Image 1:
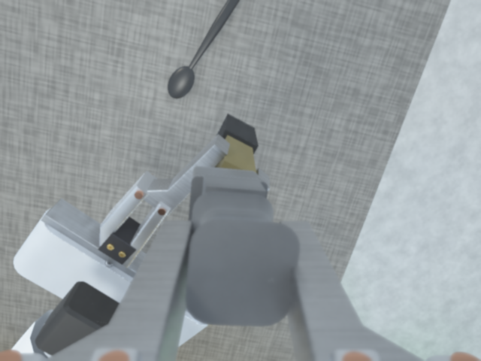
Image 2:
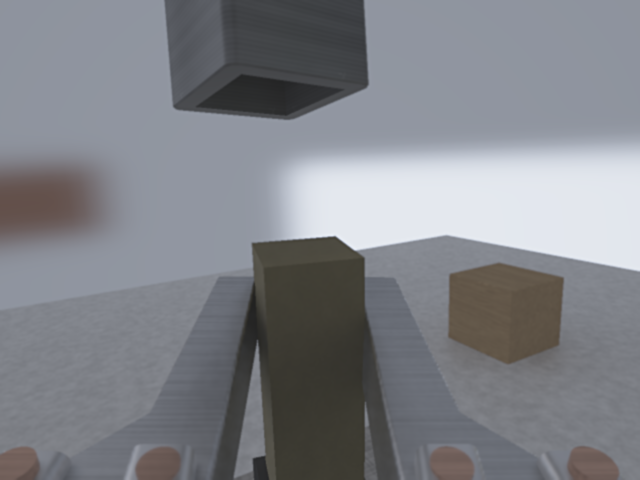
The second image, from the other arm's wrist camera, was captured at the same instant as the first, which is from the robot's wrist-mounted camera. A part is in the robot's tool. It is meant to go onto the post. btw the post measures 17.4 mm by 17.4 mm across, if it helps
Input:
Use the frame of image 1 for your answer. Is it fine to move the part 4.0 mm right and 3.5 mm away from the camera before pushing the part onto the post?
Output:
No. Swing the part's tail end 5° left and 11° away from the camera, pivoting on its leading end. Twist it 21° clockwise, as seen from its tail end. Then make that move, and slide it straight on.
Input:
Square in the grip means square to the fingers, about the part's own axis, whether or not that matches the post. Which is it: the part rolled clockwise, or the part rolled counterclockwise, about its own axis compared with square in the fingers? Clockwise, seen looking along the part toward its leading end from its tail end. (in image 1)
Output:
Clockwise
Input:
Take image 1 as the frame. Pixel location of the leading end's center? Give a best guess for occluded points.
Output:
(222, 199)
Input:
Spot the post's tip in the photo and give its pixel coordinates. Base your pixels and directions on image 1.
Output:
(232, 183)
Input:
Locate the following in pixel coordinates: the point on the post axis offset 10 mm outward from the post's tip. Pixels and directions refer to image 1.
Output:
(232, 191)
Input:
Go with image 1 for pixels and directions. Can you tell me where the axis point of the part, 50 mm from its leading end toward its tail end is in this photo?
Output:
(234, 245)
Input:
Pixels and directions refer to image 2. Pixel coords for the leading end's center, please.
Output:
(267, 98)
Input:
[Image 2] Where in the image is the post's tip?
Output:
(303, 249)
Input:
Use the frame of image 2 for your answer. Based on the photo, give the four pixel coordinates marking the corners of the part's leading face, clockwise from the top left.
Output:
(169, 110), (229, 62), (374, 85), (291, 120)
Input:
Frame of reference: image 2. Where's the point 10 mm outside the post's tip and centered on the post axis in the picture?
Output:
(302, 195)
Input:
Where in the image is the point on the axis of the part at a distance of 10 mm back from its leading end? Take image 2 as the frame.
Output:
(263, 38)
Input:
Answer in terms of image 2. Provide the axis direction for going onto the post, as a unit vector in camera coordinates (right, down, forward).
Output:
[0.03, 0.97, 0.25]
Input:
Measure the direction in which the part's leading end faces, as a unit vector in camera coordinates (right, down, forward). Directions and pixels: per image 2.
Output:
[0.06, 1.00, 0.05]
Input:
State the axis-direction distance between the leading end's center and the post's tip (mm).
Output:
26.8 mm
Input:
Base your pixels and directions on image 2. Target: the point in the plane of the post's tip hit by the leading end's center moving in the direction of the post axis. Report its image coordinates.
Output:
(275, 249)
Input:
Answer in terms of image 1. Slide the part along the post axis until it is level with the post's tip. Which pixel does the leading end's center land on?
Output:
(224, 176)
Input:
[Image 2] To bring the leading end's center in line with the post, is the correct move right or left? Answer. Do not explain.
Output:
Right
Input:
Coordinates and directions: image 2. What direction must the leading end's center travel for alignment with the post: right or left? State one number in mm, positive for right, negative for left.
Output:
5.2
